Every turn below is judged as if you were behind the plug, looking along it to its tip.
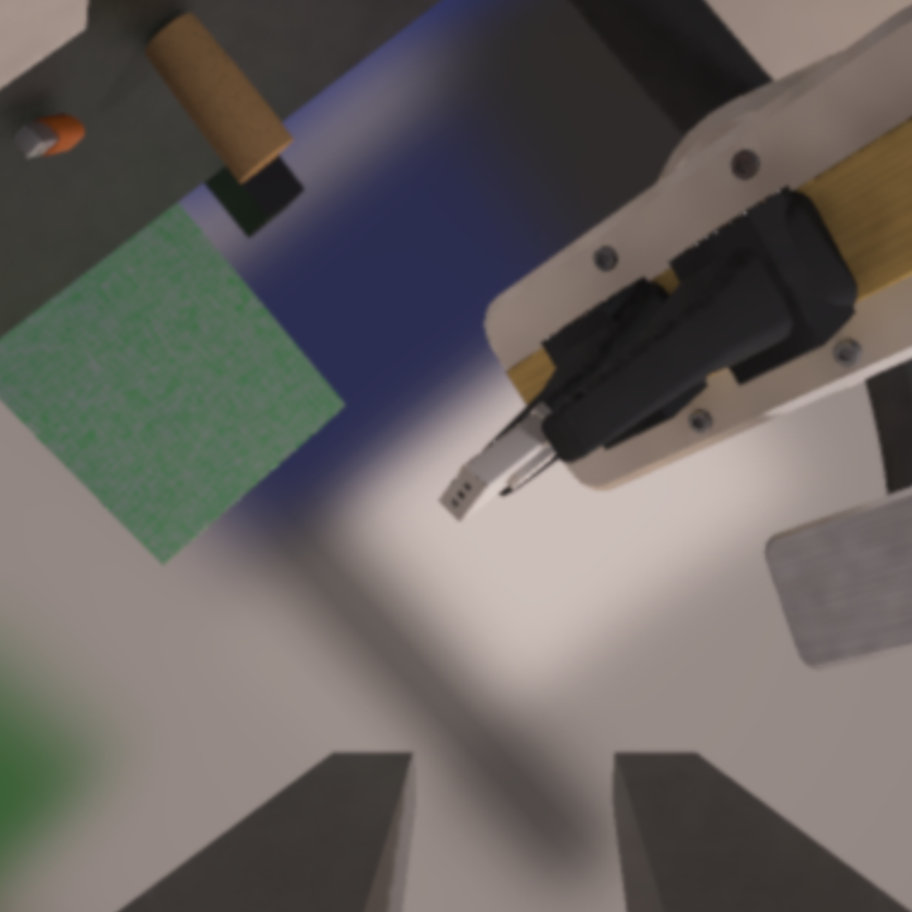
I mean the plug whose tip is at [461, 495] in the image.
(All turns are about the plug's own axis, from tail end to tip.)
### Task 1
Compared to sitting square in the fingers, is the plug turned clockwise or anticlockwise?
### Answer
clockwise
